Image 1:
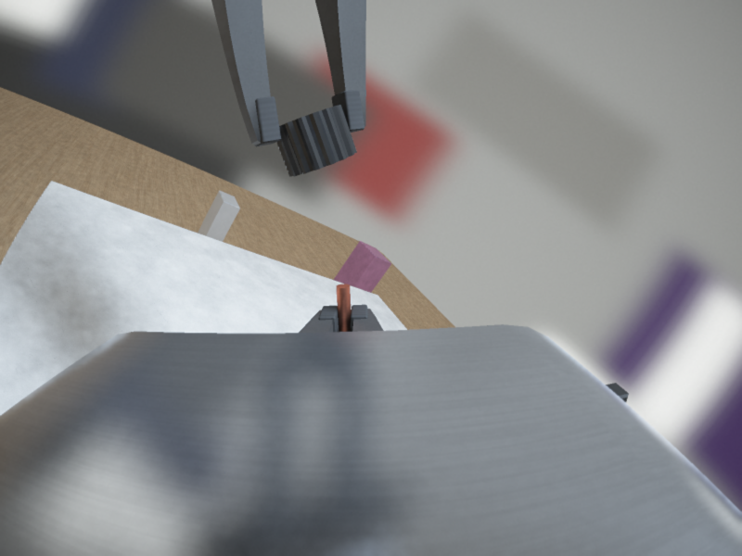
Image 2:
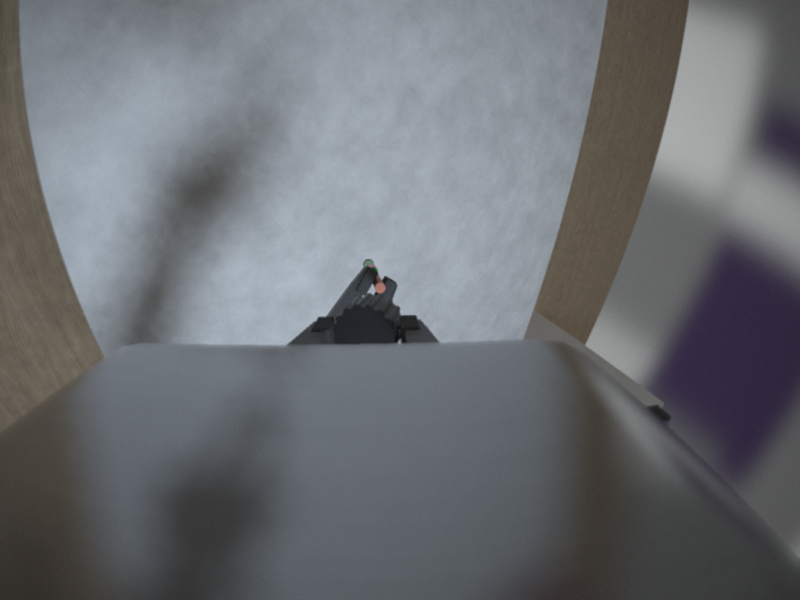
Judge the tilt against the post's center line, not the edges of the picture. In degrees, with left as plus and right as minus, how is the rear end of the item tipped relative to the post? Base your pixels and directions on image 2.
+19°

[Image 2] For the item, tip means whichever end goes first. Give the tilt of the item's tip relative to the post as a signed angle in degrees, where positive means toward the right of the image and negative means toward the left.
+19°

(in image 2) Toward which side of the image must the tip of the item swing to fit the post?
Left

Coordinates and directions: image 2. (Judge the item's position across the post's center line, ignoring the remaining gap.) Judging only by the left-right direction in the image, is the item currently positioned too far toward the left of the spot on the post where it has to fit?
Yes

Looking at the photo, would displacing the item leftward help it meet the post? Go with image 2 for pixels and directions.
No

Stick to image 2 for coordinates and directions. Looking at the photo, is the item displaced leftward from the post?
Yes

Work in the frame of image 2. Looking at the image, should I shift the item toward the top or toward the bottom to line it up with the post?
Shift it toward the top of the image.

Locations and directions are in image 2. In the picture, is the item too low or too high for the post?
It's too low in the picture.
